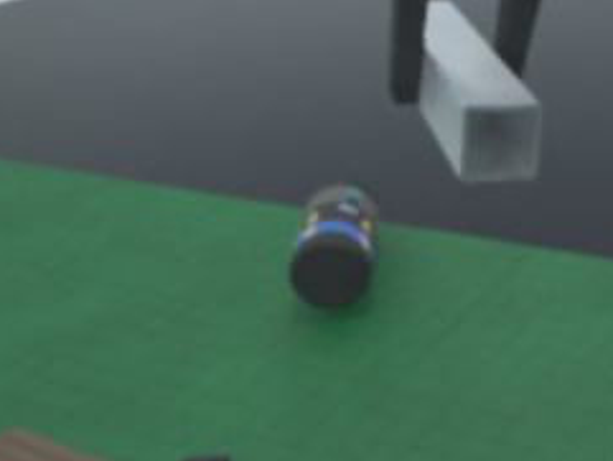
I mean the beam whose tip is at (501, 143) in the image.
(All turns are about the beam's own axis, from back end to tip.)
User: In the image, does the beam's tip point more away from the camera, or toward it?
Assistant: Toward

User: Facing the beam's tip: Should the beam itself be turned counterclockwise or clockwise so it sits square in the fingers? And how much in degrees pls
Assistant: 4° clockwise
